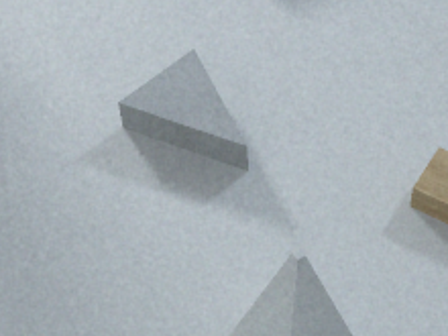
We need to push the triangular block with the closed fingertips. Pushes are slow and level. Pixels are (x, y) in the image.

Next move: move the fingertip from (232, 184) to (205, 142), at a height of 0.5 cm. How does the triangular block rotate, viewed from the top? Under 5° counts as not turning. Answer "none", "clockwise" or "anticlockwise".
anticlockwise
